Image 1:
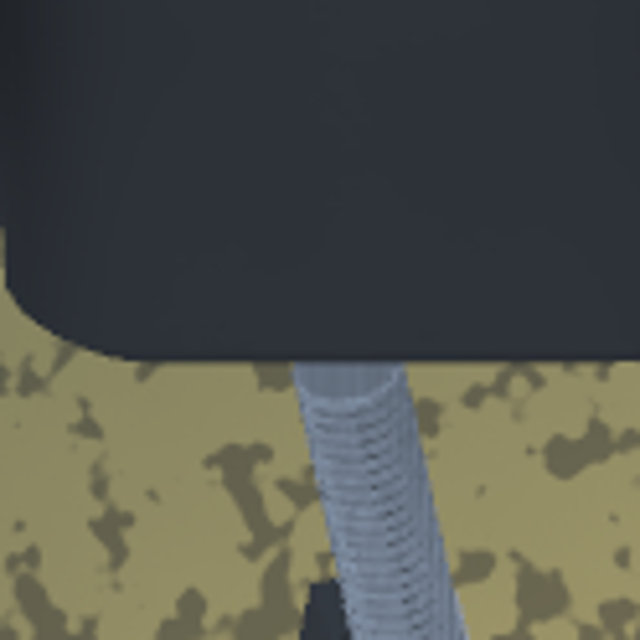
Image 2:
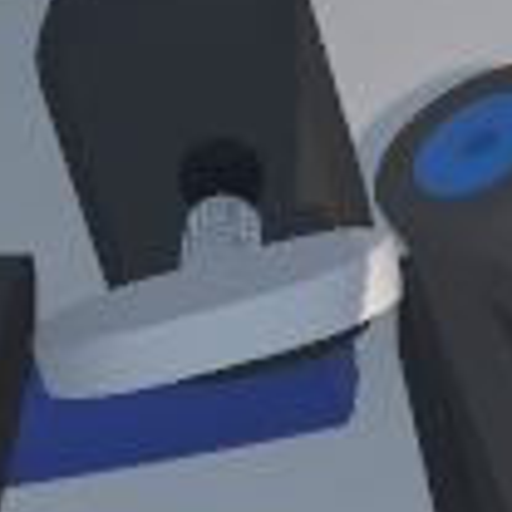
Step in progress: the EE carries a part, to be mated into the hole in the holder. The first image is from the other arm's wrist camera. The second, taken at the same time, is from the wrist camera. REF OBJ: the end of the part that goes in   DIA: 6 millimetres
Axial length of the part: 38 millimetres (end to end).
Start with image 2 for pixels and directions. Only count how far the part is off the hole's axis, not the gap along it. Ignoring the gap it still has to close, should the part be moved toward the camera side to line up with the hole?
Yes
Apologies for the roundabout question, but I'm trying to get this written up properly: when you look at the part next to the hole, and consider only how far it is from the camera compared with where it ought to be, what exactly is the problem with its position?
It's too far from the camera
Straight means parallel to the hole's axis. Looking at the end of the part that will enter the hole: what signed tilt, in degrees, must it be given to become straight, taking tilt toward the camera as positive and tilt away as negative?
10°
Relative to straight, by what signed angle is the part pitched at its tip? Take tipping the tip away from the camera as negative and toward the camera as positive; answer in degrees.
-10°
